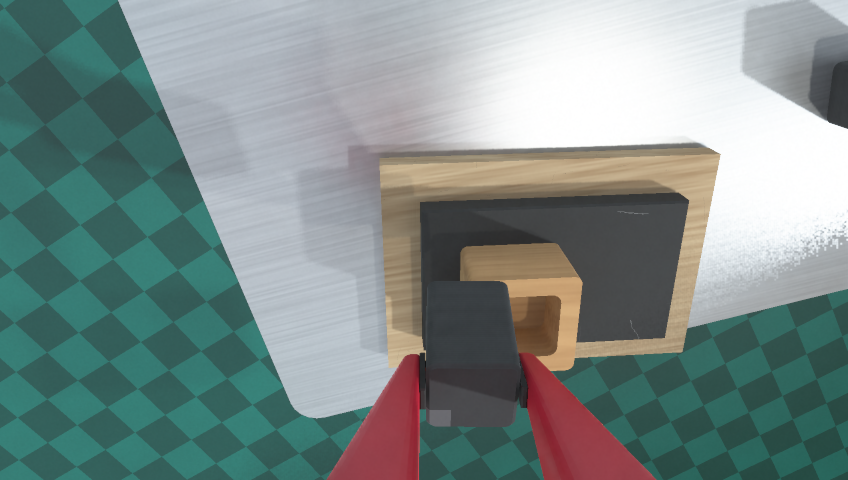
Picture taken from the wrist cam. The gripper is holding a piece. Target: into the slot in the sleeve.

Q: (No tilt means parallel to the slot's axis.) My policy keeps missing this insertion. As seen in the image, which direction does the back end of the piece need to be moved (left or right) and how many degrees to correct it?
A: Right, 8 degrees
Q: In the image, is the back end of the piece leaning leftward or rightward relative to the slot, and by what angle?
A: Leftward, 8°
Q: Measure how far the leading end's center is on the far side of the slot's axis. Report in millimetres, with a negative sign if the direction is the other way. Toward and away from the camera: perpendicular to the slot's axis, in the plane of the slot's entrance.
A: -21.6
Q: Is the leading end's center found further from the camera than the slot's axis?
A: no
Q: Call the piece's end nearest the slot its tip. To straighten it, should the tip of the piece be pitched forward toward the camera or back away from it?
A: The tip should be pitched back away from the camera.
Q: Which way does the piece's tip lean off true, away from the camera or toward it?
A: Toward
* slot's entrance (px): (524, 327)
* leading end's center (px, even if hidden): (466, 309)
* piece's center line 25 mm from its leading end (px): (471, 384)
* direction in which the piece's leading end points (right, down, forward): [0.01, -0.57, 0.82]
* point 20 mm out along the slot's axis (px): (541, 368)
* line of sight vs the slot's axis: 35 degrees
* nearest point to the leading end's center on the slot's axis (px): (537, 359)
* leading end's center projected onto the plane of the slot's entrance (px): (458, 281)
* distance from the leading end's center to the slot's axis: 25.4 mm
